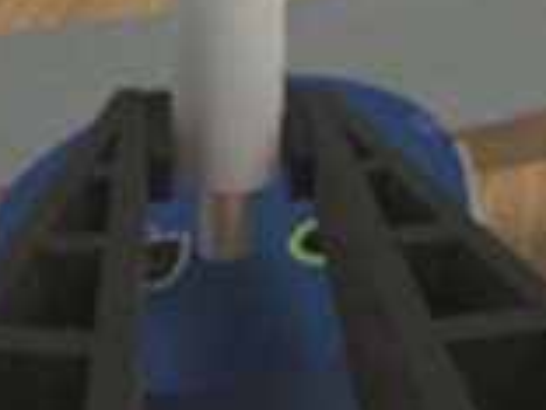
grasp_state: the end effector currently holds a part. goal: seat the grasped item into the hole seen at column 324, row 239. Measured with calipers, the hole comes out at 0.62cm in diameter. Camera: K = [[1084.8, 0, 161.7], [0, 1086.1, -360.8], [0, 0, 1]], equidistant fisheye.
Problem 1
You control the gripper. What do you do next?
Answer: Swing the part's back end 14 deg to the left and 8 deg toward the viewer, pivoting on its tip. Move the part 11 mm to the right and 5 mm away from the viewer. Then slide it straight in.
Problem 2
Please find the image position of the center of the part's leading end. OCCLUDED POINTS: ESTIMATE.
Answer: (223, 254)
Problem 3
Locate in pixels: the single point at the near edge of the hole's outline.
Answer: (329, 256)
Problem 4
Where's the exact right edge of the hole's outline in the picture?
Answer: (350, 232)
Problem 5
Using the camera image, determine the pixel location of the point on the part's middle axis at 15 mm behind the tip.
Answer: (226, 135)
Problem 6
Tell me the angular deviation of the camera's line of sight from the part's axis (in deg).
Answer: 58
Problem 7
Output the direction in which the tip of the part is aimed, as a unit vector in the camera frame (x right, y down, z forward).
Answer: [0.00, 1.00, -0.01]
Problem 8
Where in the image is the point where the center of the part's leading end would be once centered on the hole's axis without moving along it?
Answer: (316, 204)
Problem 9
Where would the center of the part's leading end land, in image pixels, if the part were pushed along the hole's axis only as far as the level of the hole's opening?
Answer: (233, 290)
